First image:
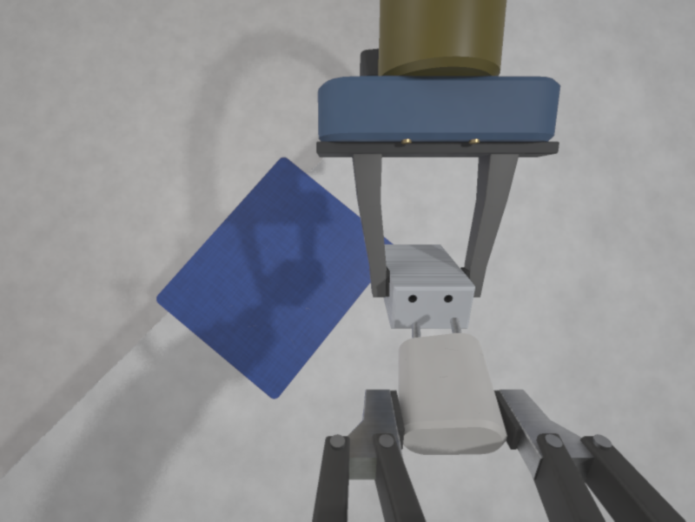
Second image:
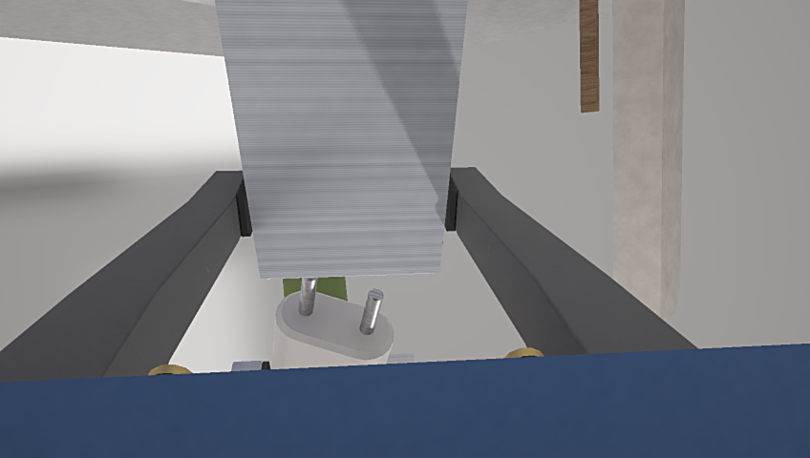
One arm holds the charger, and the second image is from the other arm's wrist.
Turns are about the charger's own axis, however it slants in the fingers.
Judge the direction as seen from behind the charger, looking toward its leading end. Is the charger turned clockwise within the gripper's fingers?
No
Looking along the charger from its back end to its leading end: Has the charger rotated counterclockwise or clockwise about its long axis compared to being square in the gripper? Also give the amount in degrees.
17° counterclockwise
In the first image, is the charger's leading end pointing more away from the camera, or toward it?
Away
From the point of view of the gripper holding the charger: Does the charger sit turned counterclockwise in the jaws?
Yes
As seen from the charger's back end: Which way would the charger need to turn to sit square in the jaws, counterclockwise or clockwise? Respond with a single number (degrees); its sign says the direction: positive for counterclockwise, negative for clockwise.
-17
